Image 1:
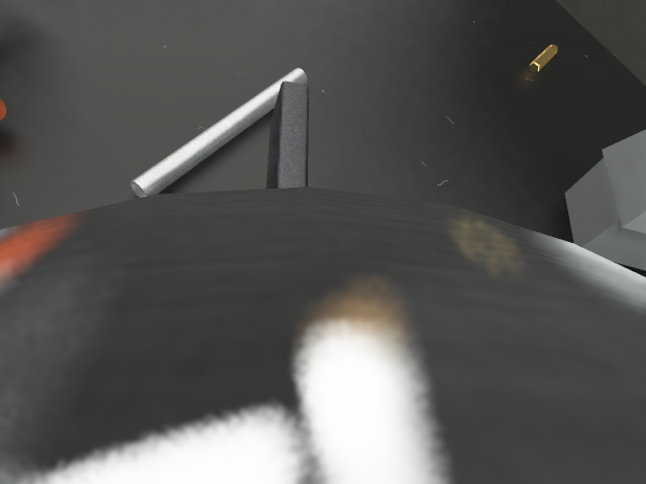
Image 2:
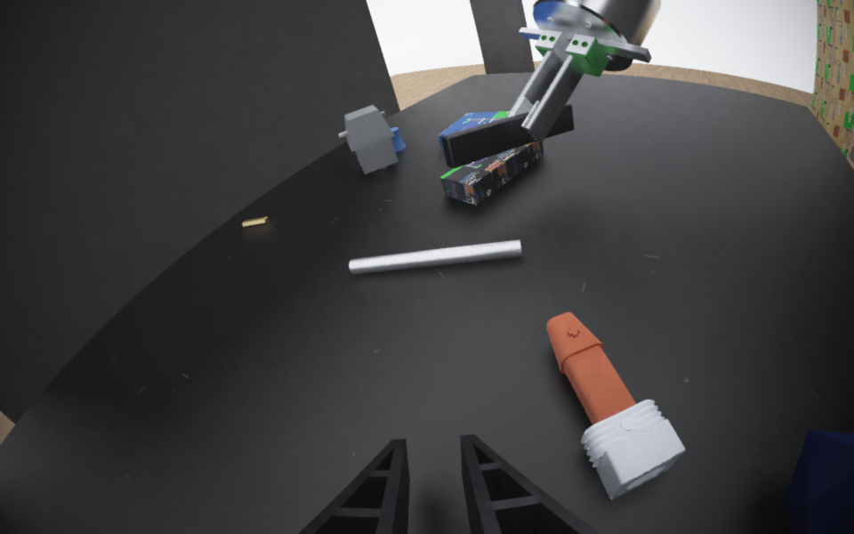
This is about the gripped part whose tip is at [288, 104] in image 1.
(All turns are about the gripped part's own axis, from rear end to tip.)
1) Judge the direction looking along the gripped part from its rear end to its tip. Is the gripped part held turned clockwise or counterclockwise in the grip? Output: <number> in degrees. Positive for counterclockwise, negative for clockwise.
-11
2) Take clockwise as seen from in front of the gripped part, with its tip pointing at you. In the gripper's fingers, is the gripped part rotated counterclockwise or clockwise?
counterclockwise
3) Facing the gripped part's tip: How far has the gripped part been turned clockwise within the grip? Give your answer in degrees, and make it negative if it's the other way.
-11
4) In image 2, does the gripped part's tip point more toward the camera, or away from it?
toward
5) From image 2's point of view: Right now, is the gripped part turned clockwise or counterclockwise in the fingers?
counterclockwise
